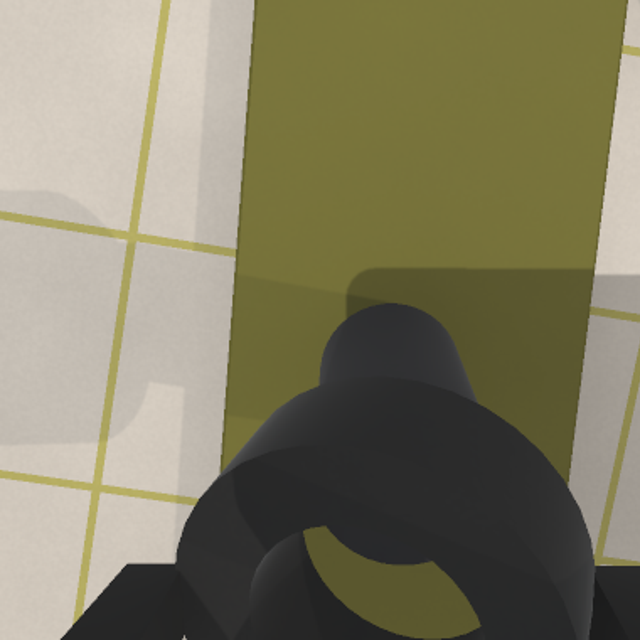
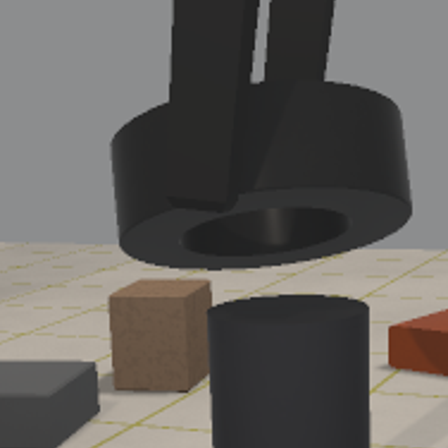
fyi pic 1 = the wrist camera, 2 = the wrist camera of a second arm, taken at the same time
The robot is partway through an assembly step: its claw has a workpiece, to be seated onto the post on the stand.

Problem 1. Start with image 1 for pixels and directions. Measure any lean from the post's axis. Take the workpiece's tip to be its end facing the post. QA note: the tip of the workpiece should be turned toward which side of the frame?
Left

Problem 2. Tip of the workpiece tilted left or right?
Right

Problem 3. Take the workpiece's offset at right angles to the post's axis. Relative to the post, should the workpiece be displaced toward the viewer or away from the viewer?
Toward the viewer

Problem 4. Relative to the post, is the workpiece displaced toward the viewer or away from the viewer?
Away from the viewer

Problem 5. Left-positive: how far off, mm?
1 mm

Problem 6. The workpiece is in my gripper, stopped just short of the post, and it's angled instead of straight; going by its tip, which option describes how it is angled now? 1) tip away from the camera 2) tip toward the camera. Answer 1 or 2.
2

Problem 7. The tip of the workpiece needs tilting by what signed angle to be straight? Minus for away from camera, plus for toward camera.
-6°
